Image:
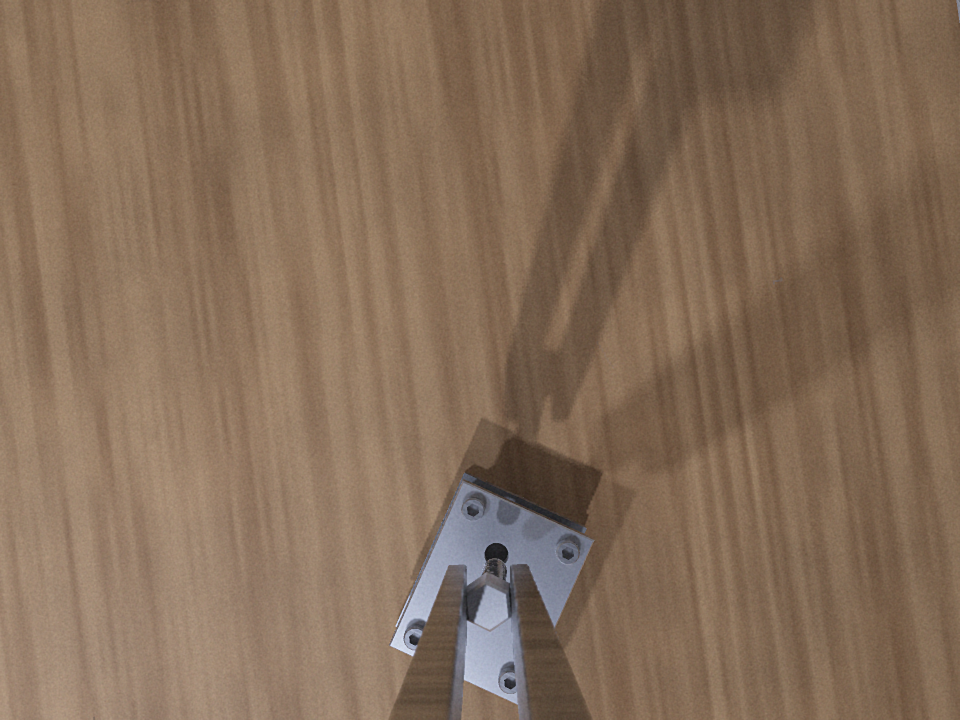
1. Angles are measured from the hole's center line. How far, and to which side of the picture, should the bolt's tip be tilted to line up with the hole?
4.9° to the left
